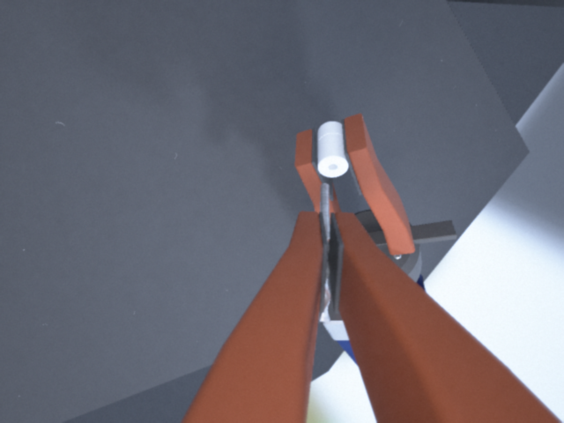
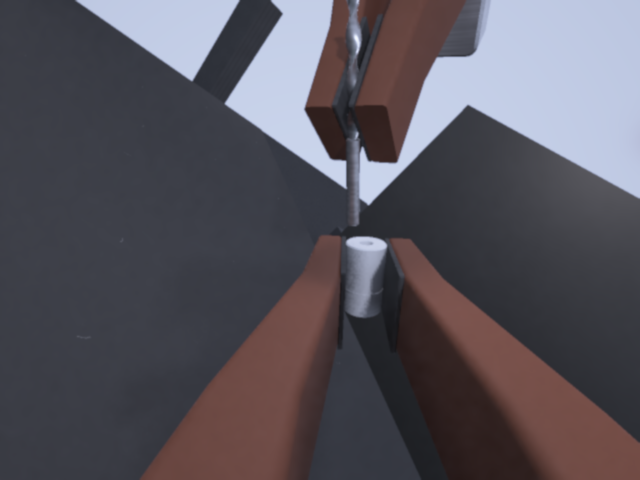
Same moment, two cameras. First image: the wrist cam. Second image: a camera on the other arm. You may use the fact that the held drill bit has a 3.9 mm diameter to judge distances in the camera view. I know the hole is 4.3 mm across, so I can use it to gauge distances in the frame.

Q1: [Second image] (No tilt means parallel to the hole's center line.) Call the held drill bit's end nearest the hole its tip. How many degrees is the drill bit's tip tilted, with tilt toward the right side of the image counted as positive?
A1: 3°

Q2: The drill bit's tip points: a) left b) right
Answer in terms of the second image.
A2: b

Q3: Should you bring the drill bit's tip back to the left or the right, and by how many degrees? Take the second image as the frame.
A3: The left, 3°

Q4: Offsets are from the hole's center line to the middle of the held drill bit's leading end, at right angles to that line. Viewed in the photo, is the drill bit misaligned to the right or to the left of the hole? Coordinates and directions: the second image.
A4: Left

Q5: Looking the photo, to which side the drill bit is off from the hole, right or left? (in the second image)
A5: Left

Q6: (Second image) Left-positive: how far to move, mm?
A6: -4.6 mm

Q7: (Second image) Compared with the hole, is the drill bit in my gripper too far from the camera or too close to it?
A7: It's too close to the camera.

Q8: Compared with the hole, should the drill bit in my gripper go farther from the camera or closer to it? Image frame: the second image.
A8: It should go farther from the camera.

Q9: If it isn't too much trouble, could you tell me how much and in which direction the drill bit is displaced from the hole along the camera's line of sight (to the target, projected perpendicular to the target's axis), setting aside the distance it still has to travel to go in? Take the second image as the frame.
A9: 2.8 mm toward the camera

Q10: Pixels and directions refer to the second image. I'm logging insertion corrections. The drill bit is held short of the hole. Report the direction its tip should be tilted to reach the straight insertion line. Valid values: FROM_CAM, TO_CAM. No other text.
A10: TO_CAM
